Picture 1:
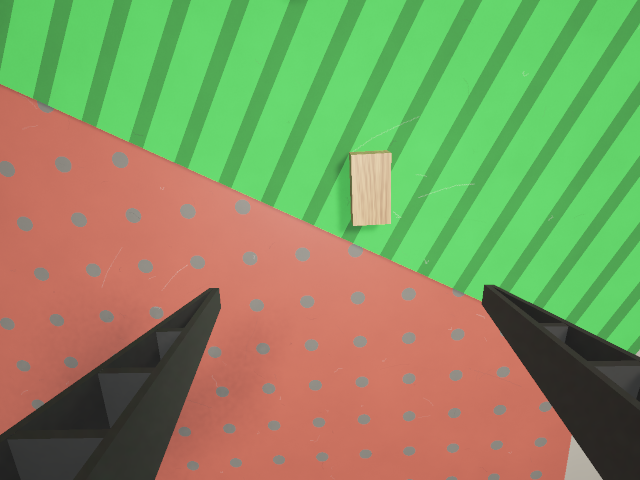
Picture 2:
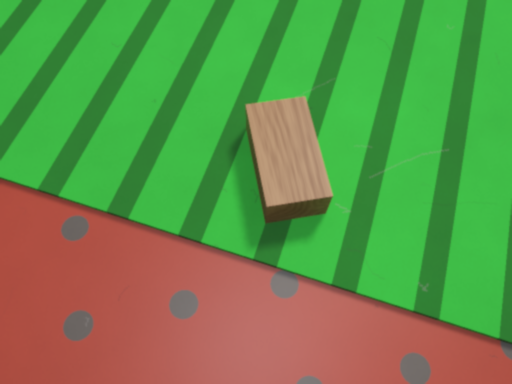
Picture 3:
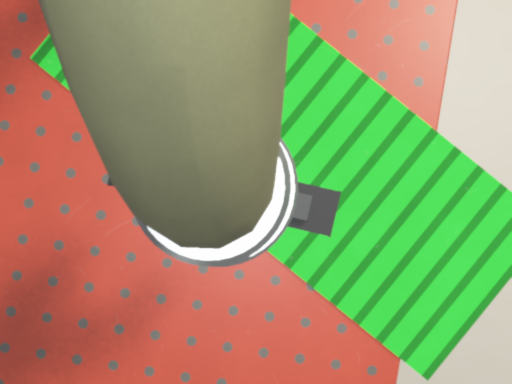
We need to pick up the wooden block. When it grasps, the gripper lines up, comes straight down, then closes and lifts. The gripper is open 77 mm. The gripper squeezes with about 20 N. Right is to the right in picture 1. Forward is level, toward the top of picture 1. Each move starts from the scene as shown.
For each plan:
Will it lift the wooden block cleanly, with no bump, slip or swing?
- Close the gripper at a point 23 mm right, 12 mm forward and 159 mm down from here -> Yes
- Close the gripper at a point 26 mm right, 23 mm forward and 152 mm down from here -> Yes
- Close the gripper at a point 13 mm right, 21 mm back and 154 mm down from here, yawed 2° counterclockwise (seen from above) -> No
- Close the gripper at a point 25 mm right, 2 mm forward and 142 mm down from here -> No
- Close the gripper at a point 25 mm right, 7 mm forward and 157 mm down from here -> Yes
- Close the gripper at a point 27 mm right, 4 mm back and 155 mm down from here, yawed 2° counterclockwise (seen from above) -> Yes
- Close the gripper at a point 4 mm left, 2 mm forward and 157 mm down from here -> No
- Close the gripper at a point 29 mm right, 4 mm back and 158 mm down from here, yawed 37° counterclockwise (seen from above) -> Yes
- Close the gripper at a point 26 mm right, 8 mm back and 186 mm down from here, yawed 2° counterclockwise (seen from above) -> No
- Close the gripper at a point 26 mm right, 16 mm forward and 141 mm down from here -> No
